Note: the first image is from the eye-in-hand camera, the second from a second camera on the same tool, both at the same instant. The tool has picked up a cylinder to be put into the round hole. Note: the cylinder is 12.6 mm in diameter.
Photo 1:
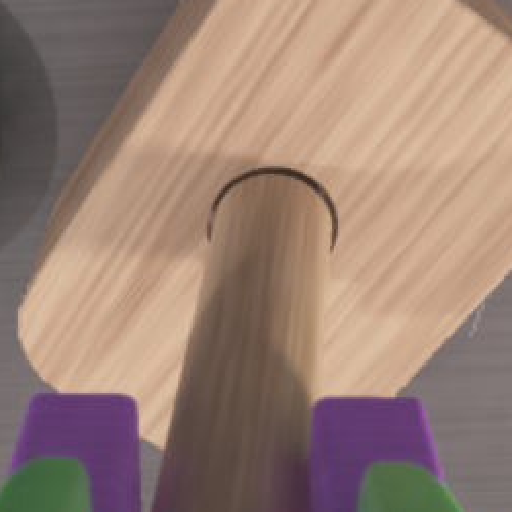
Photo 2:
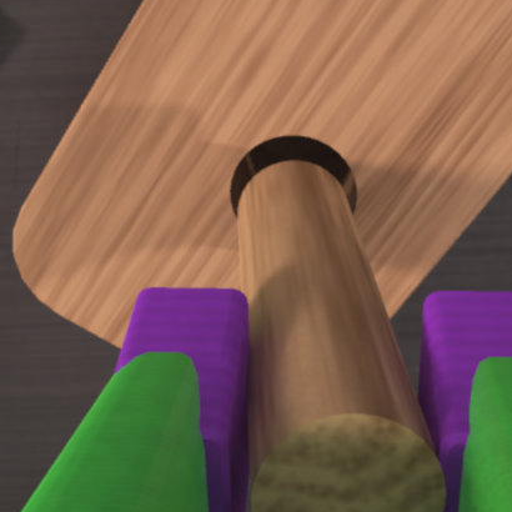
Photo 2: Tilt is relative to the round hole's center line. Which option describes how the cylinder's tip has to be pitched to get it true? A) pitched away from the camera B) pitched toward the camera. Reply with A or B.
B
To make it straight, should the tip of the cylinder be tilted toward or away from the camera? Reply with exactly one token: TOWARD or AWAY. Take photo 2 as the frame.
TOWARD
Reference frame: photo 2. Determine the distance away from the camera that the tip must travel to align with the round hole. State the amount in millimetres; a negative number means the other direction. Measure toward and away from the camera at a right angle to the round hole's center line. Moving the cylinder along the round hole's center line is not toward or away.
-1.3
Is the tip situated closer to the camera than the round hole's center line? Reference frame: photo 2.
No
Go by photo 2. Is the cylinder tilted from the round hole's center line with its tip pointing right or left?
Left
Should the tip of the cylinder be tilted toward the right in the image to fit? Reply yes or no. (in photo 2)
yes
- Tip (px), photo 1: (272, 226)
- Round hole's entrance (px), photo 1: (272, 229)
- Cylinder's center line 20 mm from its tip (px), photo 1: (256, 337)
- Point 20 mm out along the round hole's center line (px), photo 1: (278, 316)
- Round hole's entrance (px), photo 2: (293, 195)
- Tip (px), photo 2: (293, 214)
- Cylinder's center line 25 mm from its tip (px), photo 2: (309, 299)
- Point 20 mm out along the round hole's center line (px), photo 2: (285, 279)
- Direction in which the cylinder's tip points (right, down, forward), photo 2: [-0.07, -0.39, 0.92]
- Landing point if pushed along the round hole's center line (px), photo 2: (294, 205)
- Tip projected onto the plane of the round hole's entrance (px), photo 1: (272, 217)
